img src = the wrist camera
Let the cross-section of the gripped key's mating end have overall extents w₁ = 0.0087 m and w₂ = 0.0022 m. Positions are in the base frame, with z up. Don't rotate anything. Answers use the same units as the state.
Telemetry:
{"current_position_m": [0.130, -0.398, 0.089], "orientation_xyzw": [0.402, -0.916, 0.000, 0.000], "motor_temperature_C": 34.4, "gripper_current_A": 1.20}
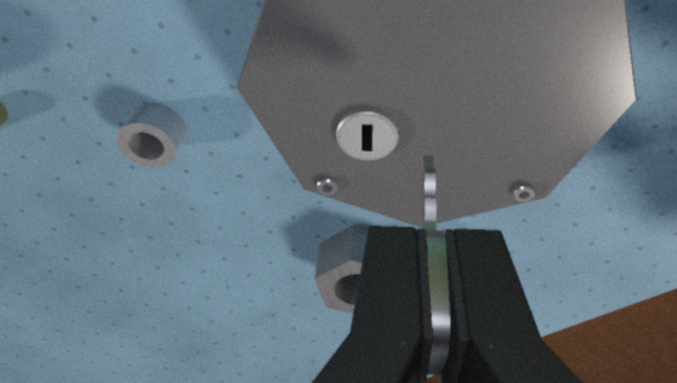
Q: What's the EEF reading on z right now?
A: 0.089 m

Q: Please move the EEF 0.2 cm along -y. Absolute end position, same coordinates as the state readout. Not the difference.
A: [0.130, -0.400, 0.089]

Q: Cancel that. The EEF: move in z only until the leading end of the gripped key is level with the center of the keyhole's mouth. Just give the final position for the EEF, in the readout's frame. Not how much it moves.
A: [0.130, -0.398, 0.069]
